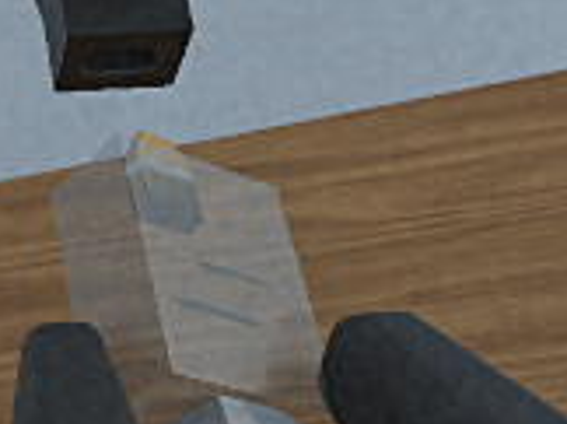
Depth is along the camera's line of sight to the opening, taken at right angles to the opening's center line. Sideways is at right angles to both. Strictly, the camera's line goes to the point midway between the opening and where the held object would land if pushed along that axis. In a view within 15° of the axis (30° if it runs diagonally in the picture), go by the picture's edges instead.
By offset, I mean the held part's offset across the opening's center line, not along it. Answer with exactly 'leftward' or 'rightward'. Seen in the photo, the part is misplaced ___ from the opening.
rightward

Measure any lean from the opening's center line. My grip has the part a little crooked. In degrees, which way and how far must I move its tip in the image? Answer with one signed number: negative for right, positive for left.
-2°

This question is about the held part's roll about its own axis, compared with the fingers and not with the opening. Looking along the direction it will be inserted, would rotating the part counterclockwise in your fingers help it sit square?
Yes

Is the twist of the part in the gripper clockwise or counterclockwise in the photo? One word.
clockwise

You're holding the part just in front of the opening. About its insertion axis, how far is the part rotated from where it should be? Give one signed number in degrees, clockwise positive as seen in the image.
+29°

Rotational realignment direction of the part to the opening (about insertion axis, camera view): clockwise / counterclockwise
counterclockwise

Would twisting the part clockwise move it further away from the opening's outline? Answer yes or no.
Yes

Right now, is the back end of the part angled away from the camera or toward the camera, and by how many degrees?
Toward the camera, 2 degrees

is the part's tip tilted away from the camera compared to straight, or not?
yes
